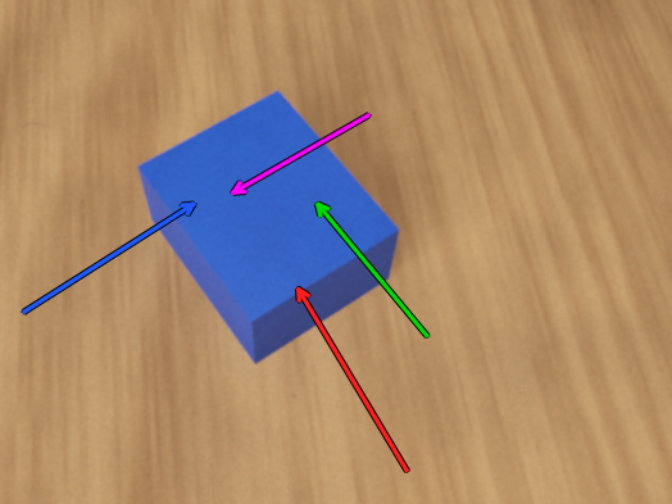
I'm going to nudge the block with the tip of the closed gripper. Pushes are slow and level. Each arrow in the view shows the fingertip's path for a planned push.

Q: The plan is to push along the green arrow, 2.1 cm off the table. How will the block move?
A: It slides, and turns counterclockwise by about 20° (seen from above).
